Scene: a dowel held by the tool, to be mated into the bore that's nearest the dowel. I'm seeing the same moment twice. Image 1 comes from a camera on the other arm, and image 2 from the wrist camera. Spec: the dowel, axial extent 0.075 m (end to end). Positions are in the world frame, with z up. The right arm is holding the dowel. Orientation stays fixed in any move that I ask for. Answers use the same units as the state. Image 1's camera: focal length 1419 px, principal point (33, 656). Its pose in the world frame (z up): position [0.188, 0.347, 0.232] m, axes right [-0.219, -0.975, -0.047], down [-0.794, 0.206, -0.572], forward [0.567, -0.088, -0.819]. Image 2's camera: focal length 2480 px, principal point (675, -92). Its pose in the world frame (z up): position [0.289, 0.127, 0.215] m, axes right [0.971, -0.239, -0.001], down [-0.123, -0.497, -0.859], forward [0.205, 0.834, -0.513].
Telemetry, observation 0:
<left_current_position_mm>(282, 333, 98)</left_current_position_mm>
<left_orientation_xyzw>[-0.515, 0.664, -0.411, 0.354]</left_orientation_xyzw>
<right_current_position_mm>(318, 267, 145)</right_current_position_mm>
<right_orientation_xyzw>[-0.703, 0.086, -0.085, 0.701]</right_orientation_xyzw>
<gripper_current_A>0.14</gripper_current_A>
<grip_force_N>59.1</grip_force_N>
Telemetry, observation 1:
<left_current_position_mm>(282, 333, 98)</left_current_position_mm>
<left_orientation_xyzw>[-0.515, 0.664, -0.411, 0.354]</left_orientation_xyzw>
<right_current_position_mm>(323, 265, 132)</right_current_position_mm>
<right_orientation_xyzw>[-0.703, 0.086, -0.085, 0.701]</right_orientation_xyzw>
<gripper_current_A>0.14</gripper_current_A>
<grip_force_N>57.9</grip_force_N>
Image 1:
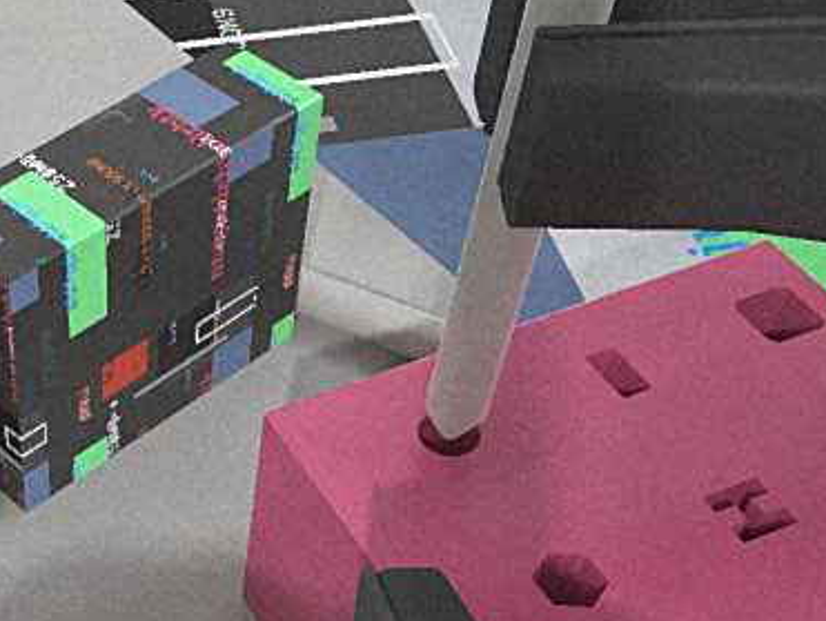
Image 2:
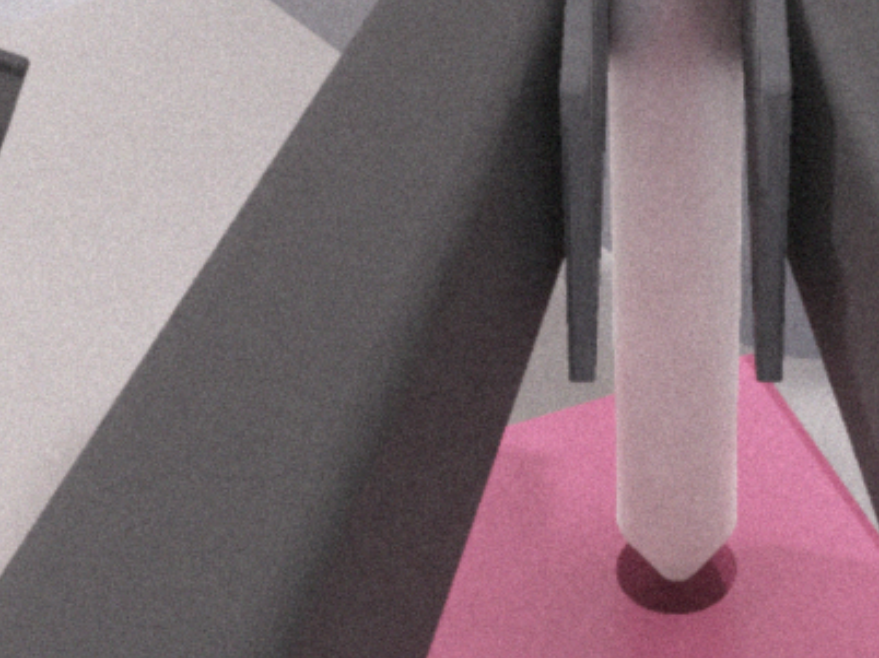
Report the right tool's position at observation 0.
(318, 267, 145)
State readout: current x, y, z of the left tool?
(282, 333, 98)
